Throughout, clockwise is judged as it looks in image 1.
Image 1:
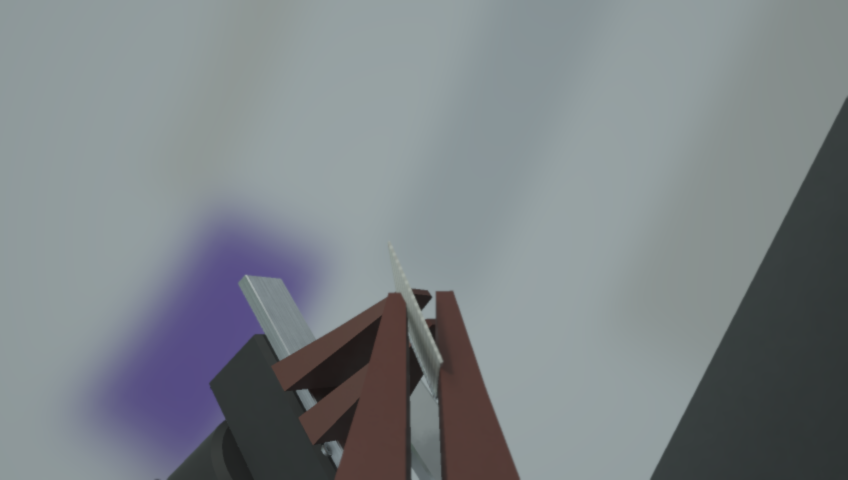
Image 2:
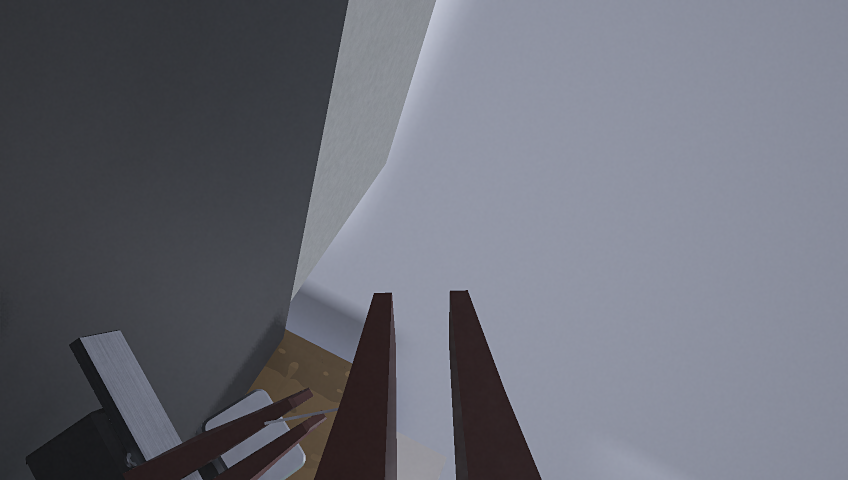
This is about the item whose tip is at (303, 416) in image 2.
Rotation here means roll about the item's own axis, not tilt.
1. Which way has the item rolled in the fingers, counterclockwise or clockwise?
counterclockwise
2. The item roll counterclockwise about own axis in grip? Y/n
yes
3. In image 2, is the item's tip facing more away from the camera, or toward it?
toward
